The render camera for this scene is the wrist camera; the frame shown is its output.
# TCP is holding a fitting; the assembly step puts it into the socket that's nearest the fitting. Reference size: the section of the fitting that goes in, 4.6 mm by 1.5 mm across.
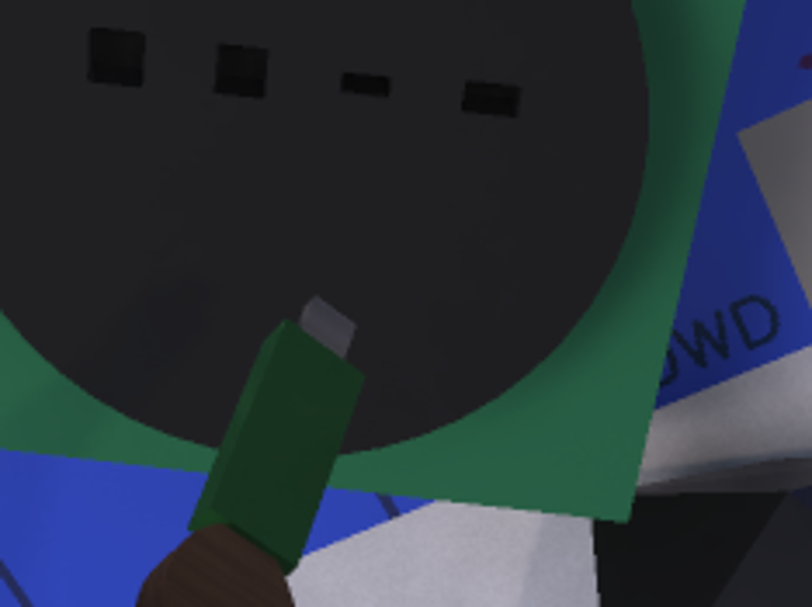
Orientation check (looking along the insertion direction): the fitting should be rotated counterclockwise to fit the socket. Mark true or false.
True
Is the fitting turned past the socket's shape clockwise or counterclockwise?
clockwise
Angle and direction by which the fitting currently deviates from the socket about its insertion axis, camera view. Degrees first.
32° clockwise
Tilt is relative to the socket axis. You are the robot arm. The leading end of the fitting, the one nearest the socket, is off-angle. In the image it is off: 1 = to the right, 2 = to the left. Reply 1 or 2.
1
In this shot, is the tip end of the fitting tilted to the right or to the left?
It's tilted to the right.
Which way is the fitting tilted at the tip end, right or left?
Right
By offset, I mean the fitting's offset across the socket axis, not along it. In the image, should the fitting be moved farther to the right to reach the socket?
Yes
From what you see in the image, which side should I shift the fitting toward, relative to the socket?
The right
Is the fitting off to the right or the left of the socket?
It's off to the left.
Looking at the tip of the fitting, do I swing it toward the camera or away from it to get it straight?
Away
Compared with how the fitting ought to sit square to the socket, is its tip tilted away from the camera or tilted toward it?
Toward it
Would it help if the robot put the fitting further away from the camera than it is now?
No
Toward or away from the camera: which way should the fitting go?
Toward the camera
